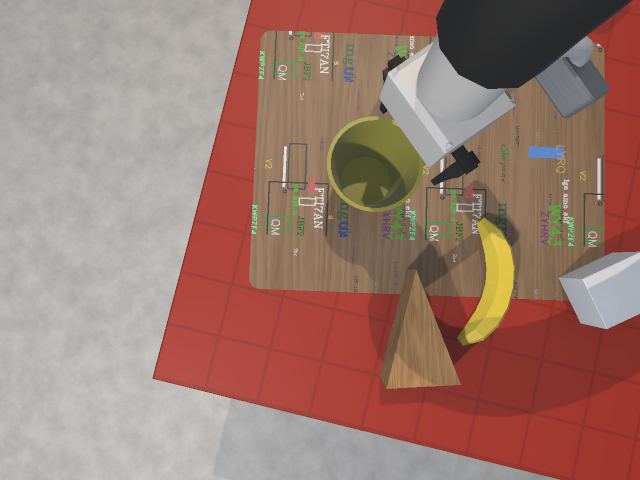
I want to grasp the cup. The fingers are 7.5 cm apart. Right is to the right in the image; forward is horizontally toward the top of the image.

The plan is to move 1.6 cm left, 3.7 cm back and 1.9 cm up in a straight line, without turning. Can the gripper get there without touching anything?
No
